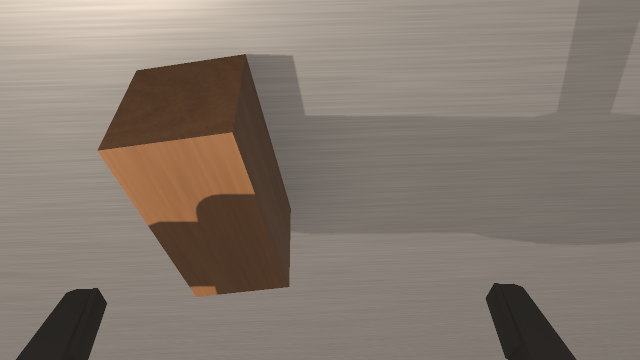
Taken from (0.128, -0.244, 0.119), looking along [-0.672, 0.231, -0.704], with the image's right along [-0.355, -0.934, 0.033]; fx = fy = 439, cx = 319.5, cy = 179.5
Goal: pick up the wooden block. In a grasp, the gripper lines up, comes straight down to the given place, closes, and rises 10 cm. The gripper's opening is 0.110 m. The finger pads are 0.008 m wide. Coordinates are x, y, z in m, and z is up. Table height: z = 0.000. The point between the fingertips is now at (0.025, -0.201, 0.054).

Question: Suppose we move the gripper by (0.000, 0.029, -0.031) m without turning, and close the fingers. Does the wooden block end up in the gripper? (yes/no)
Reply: yes
